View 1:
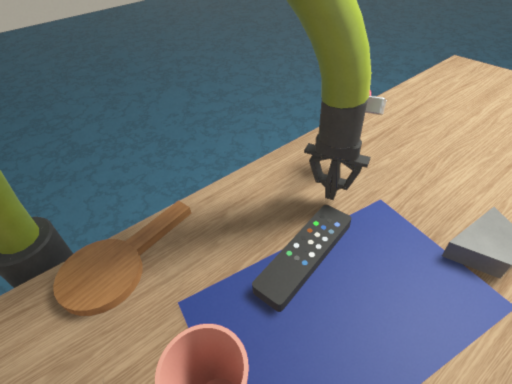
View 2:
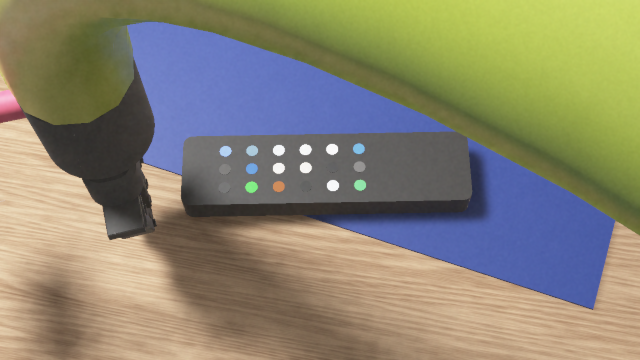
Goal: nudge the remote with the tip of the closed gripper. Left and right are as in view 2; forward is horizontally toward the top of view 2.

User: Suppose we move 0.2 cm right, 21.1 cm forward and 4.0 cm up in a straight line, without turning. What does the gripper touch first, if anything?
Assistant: Nothing
